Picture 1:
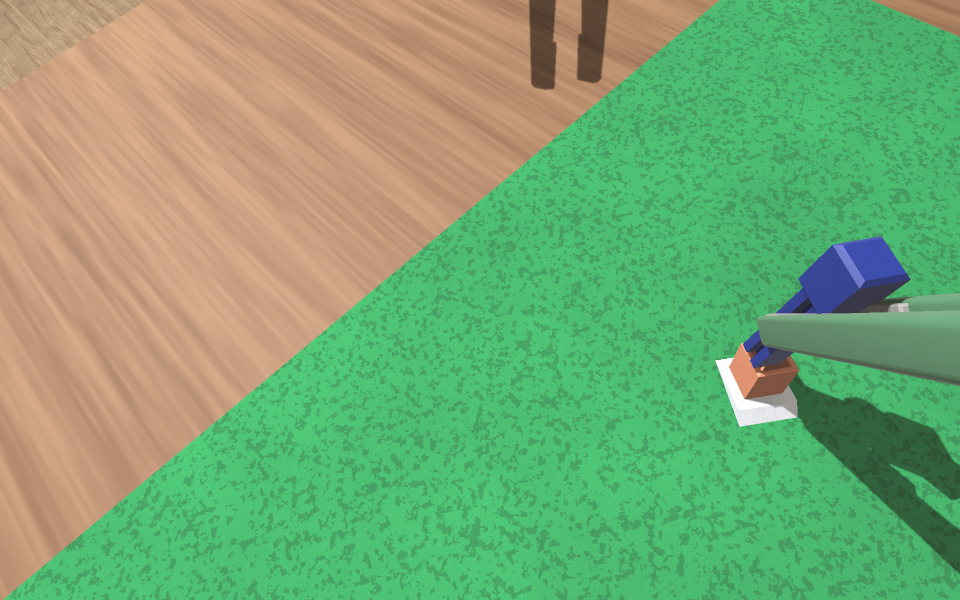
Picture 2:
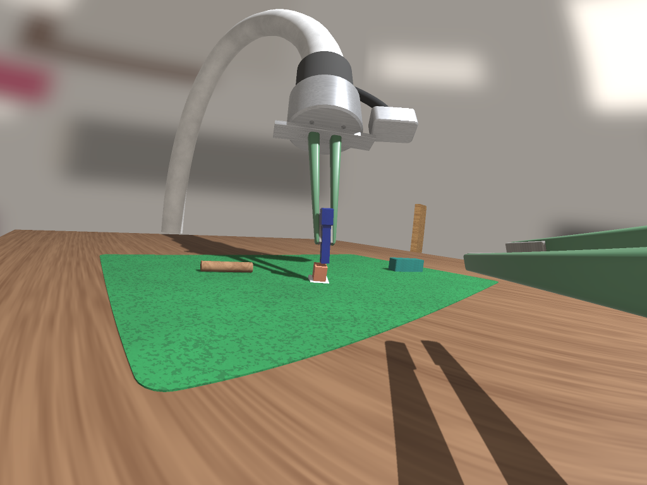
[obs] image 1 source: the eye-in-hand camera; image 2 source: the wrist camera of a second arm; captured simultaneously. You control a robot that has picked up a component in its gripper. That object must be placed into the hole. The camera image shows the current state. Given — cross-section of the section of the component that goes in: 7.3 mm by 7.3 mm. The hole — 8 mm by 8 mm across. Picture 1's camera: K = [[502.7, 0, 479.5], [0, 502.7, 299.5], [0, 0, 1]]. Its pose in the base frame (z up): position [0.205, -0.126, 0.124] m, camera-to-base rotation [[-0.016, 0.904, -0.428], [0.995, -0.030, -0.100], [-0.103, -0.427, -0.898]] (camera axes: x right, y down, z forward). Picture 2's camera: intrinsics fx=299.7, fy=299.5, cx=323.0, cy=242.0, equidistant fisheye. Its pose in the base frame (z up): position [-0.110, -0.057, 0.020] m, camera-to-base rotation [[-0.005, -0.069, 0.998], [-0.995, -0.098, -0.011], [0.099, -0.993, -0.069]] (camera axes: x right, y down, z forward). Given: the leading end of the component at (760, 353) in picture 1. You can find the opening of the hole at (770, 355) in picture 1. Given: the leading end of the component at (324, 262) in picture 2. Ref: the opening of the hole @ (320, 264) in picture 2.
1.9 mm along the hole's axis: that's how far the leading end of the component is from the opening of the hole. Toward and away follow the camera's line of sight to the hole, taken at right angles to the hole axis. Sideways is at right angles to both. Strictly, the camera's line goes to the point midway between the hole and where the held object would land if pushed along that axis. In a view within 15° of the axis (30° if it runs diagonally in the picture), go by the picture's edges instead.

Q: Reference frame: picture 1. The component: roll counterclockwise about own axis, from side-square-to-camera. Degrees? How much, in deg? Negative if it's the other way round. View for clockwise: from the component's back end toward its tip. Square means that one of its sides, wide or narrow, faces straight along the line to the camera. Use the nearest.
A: -26
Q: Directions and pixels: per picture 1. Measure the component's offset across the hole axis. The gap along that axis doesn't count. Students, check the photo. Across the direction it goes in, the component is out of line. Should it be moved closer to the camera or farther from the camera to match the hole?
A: Farther
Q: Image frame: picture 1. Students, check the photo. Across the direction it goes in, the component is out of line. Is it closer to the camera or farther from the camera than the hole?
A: Closer
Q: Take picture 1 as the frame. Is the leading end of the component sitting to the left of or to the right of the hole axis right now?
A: left
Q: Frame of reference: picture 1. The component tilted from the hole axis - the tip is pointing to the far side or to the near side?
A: far side
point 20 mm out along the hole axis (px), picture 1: (795, 314)
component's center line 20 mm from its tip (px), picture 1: (797, 323)
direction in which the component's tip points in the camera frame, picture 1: [0.05, 0.47, 0.88]
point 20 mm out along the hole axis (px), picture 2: (323, 243)
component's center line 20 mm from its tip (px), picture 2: (325, 240)
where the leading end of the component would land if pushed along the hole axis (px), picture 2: (324, 264)
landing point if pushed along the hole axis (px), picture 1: (758, 357)
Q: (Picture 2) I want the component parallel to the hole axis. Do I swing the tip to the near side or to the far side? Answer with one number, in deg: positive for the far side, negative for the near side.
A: 9
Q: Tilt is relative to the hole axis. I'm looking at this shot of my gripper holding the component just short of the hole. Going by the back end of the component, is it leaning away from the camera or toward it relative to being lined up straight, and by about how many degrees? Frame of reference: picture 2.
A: Away from the camera, 9°
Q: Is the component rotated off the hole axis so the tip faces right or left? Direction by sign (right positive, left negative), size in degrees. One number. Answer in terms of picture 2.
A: 5
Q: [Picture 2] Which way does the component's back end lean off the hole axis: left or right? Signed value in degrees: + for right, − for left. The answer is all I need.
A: -5
